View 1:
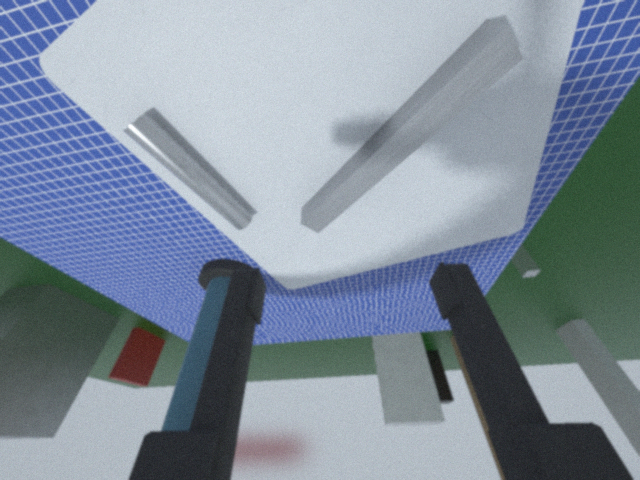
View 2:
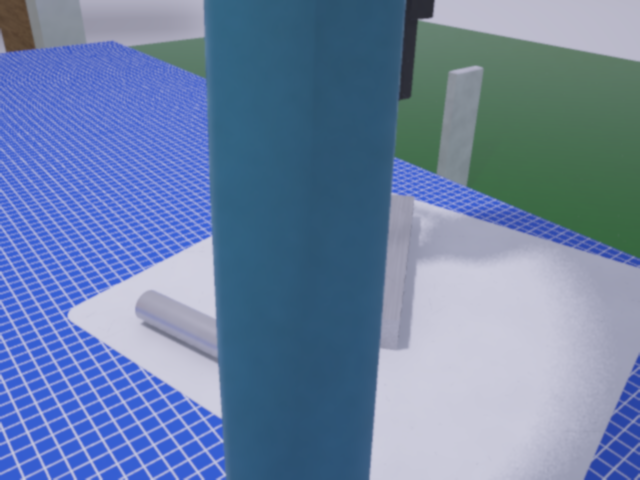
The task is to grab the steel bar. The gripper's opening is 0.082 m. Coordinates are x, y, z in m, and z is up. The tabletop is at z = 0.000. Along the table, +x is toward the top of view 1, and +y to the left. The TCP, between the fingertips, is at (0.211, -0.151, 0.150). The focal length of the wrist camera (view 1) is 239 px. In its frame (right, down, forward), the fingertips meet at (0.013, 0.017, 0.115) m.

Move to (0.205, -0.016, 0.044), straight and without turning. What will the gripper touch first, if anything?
Nothing

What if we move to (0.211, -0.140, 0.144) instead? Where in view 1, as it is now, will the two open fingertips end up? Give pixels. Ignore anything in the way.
(243, 267) and (408, 262)

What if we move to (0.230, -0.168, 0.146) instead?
(297, 245) and (488, 239)

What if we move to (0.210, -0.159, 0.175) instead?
(274, 329) and (473, 324)

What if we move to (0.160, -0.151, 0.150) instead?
(277, 319) and (405, 316)
